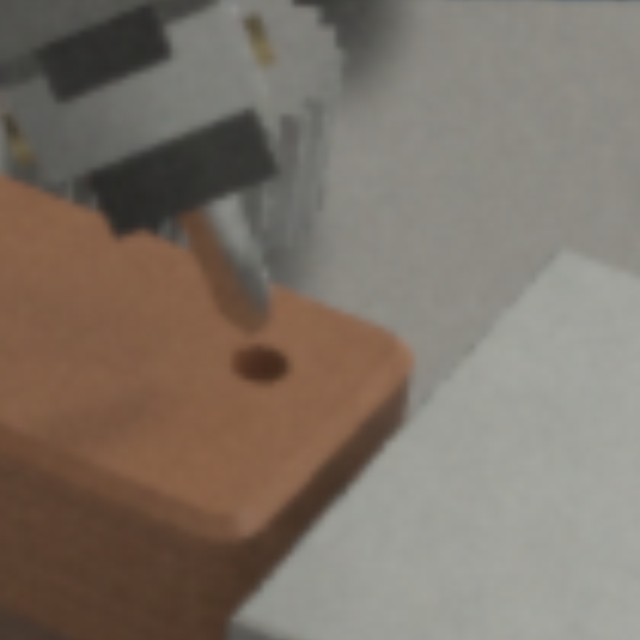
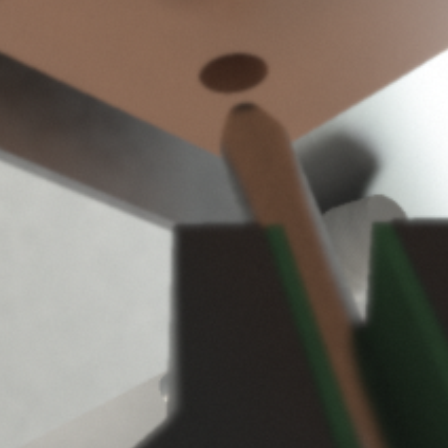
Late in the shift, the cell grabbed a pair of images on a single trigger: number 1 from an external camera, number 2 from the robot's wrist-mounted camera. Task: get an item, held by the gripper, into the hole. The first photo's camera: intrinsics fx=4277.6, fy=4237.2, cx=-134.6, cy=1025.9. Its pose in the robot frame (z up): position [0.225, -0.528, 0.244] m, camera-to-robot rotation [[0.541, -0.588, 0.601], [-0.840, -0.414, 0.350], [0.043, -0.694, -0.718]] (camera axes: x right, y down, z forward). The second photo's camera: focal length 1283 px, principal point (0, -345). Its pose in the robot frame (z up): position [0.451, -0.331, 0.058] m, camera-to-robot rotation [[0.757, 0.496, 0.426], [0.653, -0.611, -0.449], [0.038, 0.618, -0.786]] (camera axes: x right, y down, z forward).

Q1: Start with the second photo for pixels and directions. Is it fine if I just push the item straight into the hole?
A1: No. Tilt the item's rear end 5 deg to the left and 23 deg away from the viewer, pivoting on its tip. Move the item 1 mm away from the viewer. Then push it straight in.
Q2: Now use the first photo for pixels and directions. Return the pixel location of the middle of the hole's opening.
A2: (259, 364)
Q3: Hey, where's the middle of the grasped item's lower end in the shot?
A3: (254, 322)
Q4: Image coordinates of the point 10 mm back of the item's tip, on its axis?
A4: (222, 246)
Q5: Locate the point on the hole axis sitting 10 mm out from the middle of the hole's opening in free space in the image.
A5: (271, 279)
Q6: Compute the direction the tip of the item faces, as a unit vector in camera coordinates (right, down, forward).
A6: [0.36, 0.60, 0.71]
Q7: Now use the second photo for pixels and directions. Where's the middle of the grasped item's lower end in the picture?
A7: (245, 120)
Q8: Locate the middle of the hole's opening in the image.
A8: (233, 73)
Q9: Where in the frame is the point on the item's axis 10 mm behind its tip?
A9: (273, 200)
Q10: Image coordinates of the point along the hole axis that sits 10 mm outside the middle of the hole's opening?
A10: (256, 183)
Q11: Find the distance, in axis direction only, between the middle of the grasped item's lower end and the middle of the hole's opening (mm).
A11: 5 mm
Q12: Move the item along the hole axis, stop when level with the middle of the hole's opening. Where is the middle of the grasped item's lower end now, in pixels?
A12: (234, 65)
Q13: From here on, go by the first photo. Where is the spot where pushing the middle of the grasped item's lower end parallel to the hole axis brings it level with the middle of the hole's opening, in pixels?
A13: (248, 365)
